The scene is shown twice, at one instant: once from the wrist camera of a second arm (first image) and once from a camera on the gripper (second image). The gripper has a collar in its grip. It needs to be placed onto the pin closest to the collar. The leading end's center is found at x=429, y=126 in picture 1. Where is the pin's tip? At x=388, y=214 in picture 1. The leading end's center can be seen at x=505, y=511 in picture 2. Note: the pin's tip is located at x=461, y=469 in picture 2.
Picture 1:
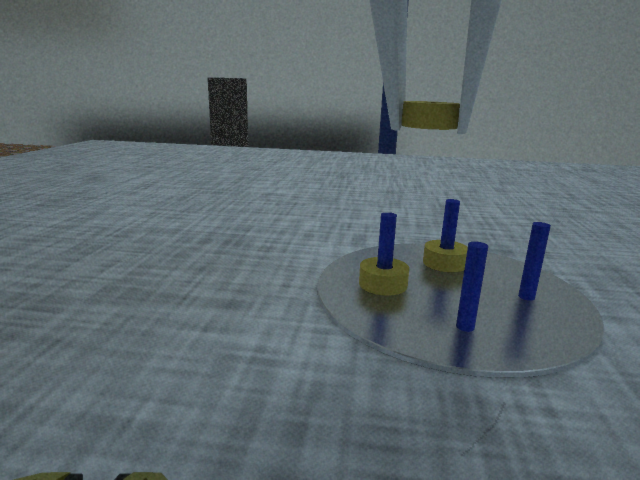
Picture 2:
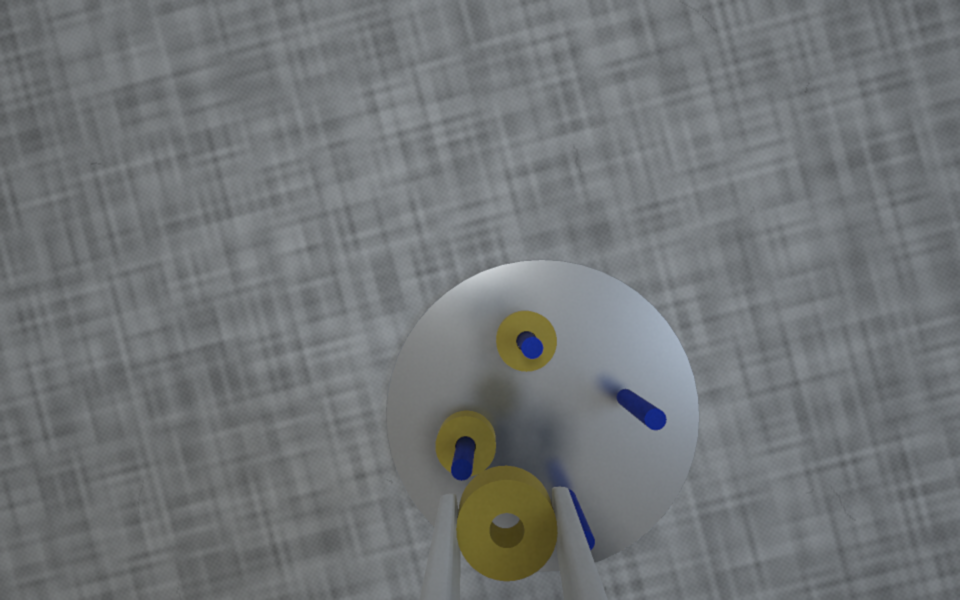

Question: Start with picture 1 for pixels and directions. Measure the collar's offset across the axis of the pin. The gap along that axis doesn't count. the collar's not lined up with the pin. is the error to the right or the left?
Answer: to the right
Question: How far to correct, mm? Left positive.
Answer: 14 mm
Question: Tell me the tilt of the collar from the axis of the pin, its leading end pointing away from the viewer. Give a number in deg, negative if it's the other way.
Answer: 0
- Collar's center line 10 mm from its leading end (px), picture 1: x=431, y=103
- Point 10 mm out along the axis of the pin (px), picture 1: x=390, y=194
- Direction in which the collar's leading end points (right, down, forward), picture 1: [-0.03, 0.94, 0.34]
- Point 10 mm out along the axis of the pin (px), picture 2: x=459, y=480
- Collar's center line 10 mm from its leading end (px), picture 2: x=506, y=530
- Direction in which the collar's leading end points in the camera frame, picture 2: [0.01, 0.00, 1.00]
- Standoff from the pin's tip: 42 mm
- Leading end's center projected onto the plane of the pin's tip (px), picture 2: x=501, y=459
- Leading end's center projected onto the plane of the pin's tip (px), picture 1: x=419, y=216
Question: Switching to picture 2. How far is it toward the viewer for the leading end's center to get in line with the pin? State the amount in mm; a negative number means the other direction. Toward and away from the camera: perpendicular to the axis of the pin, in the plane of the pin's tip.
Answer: -4
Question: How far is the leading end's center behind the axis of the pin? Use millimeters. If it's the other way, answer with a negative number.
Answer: -4
